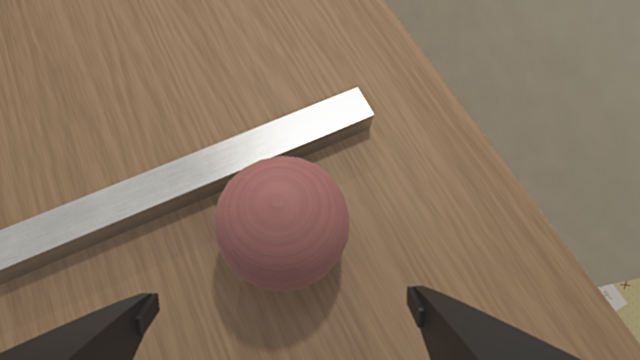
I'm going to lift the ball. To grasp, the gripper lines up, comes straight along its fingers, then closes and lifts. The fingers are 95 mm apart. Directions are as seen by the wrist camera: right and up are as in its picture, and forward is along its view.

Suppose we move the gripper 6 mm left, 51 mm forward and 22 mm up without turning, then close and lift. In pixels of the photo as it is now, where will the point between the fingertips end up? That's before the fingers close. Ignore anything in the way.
[281, 226]

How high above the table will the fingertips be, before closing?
44 mm

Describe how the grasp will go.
It's held firmly, and lifts cleanly.

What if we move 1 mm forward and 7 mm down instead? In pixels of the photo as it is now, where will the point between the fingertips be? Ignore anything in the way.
[284, 314]

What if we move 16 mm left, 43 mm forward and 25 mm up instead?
[258, 221]
